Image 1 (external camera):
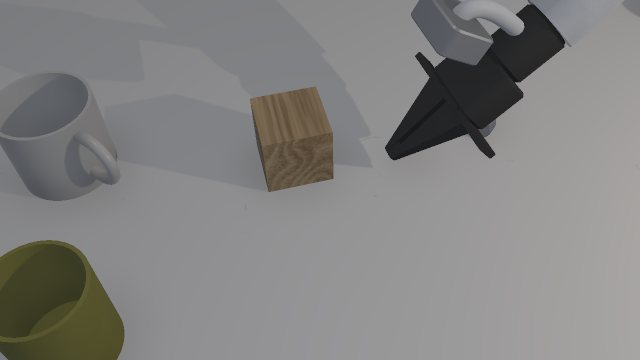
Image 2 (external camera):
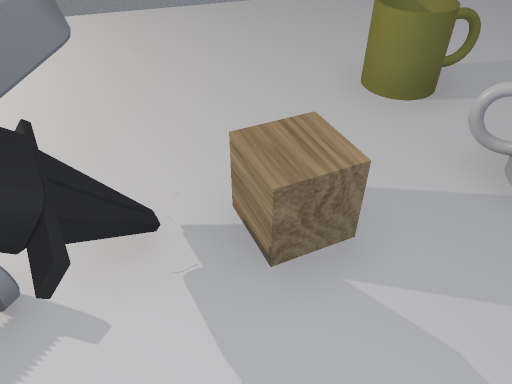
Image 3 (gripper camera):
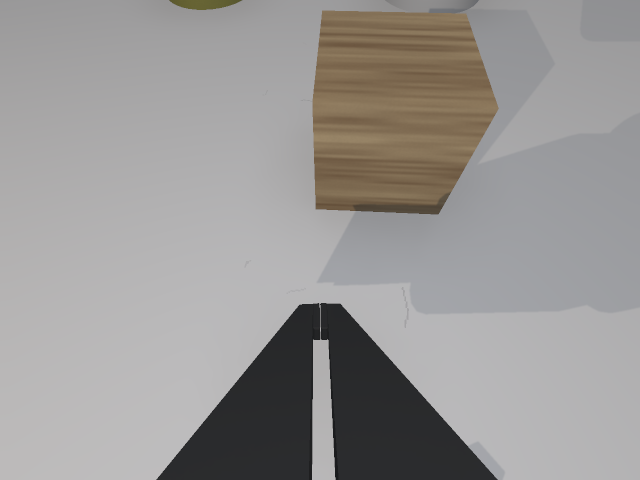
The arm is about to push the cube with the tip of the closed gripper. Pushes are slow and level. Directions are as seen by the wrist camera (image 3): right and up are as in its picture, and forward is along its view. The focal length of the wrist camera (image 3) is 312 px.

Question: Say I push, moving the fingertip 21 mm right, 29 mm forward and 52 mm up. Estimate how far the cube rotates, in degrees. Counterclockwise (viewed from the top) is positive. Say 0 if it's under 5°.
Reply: 0
